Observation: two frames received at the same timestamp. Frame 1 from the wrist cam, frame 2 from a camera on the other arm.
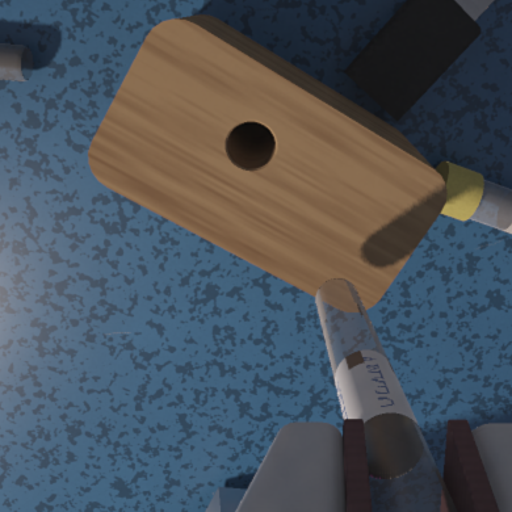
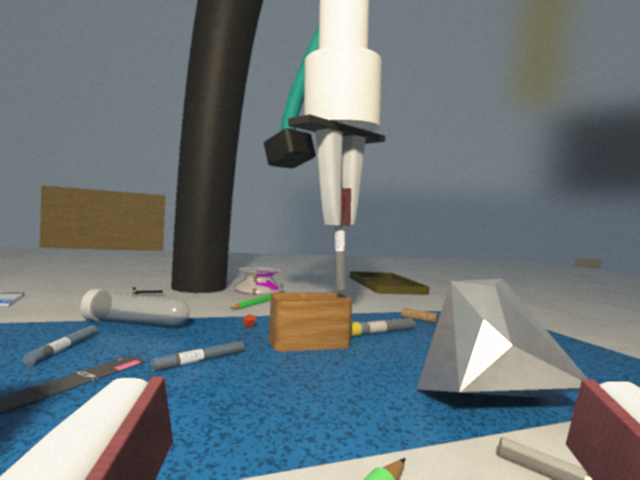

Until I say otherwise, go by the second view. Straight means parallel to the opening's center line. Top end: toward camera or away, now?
away
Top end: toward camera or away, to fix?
toward
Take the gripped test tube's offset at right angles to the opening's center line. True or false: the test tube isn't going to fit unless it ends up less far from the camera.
False
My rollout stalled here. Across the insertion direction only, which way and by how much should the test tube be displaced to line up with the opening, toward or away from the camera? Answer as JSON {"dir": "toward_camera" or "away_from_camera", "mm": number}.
{"dir": "away_from_camera", "mm": 5.8}
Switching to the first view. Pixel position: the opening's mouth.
(251, 145)
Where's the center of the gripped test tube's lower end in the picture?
(336, 296)
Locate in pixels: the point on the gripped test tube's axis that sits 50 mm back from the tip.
(387, 444)
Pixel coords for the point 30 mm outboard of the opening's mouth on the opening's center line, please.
(242, 192)
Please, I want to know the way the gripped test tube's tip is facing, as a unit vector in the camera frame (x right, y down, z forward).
[-0.09, -0.18, 0.98]
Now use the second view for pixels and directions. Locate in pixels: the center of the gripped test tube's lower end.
(341, 290)
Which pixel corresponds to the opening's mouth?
(302, 295)
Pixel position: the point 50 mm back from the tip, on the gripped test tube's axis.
(339, 231)
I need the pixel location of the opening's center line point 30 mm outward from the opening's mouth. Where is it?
(304, 261)
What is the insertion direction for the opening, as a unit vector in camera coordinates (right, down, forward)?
[-0.06, 1.00, 0.05]
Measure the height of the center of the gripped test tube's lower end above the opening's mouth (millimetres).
7.8 mm
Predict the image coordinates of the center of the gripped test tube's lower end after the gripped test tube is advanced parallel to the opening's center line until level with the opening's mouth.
(340, 299)
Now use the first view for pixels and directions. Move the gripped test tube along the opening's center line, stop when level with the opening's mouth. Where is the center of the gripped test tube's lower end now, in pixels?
(333, 279)
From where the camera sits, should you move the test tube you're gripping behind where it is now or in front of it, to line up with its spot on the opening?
In front
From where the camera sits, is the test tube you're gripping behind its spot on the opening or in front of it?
Behind
